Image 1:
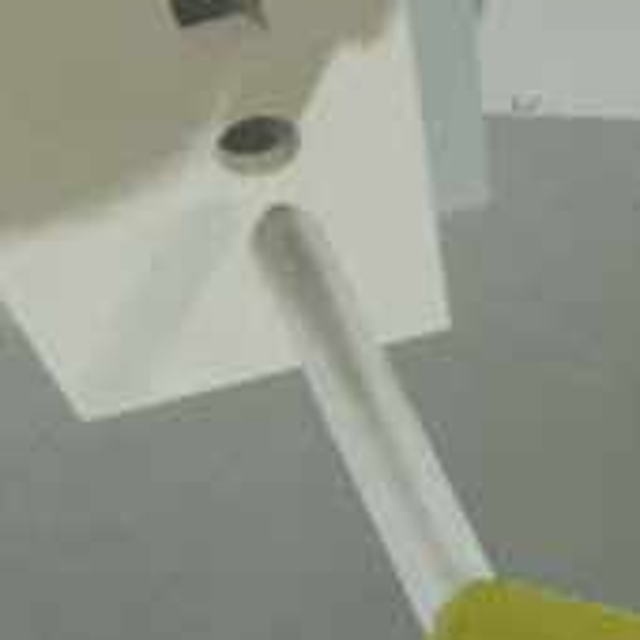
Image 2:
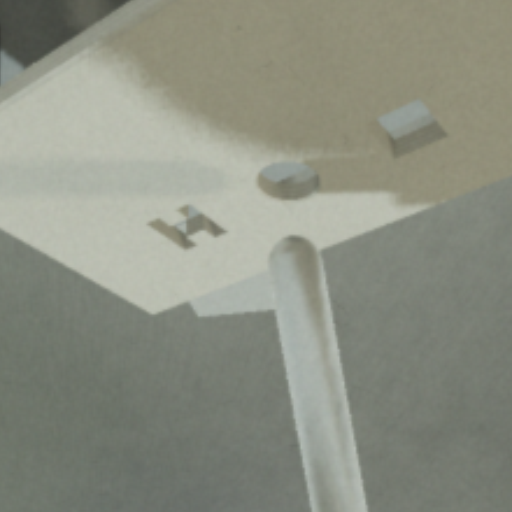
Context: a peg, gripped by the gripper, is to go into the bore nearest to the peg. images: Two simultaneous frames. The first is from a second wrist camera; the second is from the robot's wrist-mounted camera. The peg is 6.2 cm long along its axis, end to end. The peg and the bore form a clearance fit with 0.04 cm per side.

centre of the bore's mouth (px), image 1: [258, 148]
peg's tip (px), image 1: [274, 216]
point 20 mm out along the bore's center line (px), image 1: [311, 373]
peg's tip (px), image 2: [290, 238]
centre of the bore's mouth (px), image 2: [288, 183]
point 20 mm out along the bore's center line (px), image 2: [289, 362]
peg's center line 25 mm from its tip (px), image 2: [331, 467]
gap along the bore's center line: 0.0063 m
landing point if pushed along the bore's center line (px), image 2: [289, 182]
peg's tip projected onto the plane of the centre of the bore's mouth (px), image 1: [257, 146]
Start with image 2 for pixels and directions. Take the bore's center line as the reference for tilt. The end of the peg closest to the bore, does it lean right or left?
It leans left.
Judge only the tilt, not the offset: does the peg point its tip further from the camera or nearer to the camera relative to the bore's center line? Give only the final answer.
nearer
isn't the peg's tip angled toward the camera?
yes
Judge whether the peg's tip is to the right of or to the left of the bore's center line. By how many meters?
right, 0.0002 m
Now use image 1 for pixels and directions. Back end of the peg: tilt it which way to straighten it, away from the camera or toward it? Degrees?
Away from the camera, 5°
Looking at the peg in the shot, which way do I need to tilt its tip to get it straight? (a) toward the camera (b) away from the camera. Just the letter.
a
